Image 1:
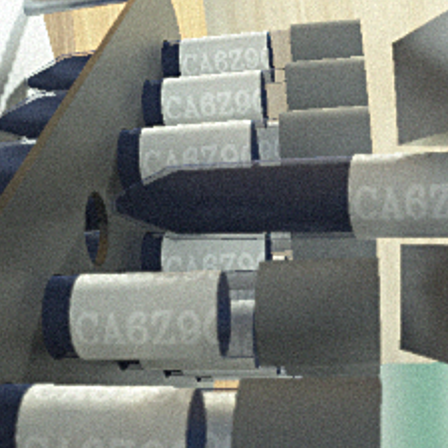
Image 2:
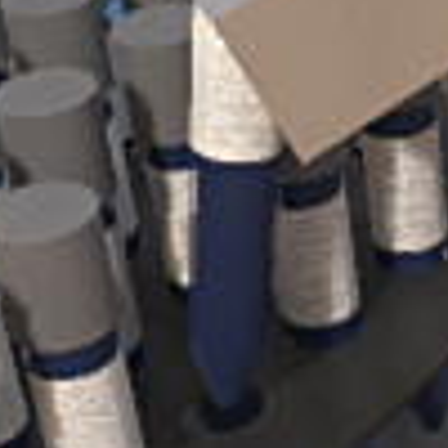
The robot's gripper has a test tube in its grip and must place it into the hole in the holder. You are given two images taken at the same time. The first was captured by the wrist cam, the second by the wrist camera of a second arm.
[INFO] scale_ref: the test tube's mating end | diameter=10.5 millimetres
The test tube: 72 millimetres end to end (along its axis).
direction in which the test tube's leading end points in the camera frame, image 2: [-0.12, 0.89, 0.44]
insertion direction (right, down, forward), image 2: [0.05, 0.85, 0.53]
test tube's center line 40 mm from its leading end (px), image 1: [391, 196]
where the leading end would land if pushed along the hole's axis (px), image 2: [230, 420]
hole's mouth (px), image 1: [97, 229]
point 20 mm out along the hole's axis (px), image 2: [196, 275]
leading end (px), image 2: [227, 402]

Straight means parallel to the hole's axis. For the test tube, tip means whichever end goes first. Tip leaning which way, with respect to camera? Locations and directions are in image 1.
Away from the camera.

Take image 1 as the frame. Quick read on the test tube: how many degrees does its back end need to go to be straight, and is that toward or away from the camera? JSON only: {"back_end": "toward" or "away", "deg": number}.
{"back_end": "away", "deg": 11}
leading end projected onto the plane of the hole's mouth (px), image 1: [95, 206]
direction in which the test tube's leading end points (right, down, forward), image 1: [-0.83, 0.00, 0.56]

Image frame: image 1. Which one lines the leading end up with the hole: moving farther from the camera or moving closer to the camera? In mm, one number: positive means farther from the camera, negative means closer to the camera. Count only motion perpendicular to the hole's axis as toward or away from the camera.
0.2
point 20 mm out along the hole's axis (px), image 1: [232, 222]
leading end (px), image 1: [114, 205]
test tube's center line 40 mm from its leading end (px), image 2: [238, 107]

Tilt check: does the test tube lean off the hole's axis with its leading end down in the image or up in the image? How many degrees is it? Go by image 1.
up, 1 degree
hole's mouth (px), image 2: [221, 406]
